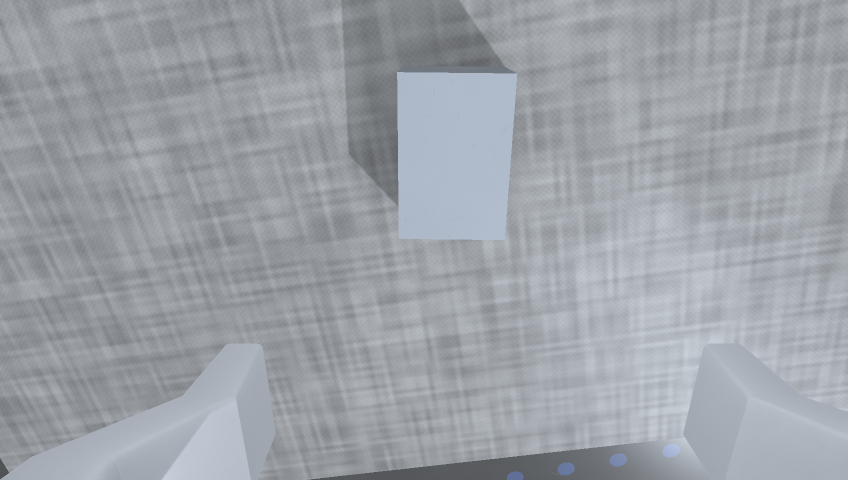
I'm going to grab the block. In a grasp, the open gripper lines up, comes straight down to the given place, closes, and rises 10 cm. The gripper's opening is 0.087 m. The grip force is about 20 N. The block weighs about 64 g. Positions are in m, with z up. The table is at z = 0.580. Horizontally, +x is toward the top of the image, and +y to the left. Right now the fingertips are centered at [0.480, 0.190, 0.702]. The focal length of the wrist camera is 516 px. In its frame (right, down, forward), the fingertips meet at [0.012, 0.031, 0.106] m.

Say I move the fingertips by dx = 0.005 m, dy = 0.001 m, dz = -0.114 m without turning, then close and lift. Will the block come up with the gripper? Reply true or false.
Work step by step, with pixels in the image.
Open fingertips: [346, 199] and [560, 198]
Their height above the table: 0.008 m
Way in: clear.
The fingers overlap it by 0.022 m from their tips.
Width at the pads: 0.039 m
Once gripped, the pads press on it head-on.
Weight: about 64 g
Center of mass: [452, 151], 0.023 m horizontally from the middle of where it's gripped
The pads can hold that.
Answer: true
